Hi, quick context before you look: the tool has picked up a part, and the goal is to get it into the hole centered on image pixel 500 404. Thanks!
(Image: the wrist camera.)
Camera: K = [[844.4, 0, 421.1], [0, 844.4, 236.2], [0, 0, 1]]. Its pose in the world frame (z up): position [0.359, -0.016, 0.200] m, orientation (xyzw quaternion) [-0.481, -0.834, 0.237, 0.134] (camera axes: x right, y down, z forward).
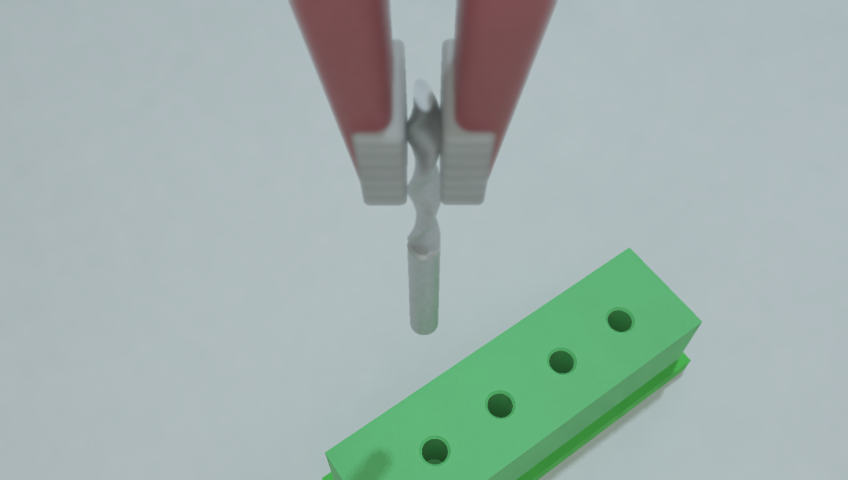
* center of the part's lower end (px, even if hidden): [424, 323]
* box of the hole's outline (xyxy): [487, 392, 513, 416]
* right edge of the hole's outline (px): [513, 406]
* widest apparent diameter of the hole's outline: 26 px
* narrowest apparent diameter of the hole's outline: 24 px
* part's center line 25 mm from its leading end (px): [423, 251]
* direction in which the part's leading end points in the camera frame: [0.00, 0.52, 0.85]
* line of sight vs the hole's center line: 21°
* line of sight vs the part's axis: 26°
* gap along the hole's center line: 3.87 cm
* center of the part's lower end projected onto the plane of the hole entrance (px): [424, 402]

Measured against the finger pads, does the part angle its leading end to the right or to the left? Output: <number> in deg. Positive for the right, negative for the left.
0

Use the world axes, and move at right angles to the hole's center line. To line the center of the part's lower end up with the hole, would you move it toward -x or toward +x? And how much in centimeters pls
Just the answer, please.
0.76 cm -x

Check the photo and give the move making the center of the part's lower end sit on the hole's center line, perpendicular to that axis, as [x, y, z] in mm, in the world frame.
[-7.6, 14.3, 0.0]

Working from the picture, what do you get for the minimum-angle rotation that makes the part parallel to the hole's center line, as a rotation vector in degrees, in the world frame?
[0, 0, 0]

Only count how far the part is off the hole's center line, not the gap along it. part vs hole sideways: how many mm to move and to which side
16.2 mm, right

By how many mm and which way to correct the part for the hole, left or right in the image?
16.2 mm right

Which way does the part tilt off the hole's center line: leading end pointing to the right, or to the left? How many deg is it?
0°

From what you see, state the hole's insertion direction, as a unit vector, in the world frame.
[0.00, 0.00, -1.00]
